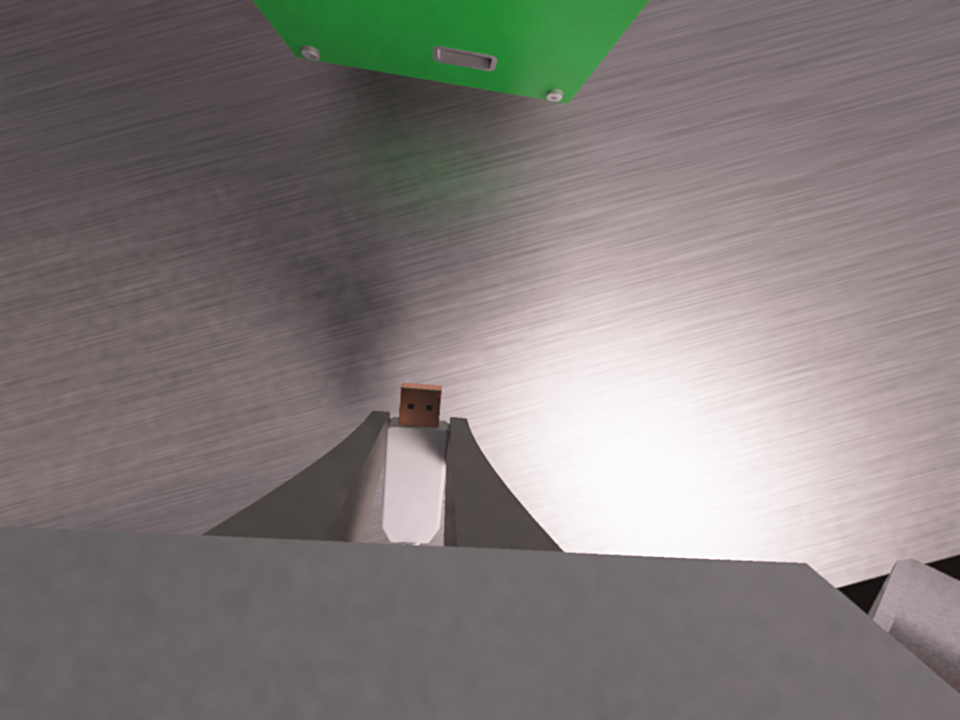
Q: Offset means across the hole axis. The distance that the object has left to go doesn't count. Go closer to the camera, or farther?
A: Closer.

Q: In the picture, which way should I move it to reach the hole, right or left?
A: right

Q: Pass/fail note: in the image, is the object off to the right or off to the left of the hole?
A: Off to the left

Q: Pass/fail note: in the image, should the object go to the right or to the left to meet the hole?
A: To the right
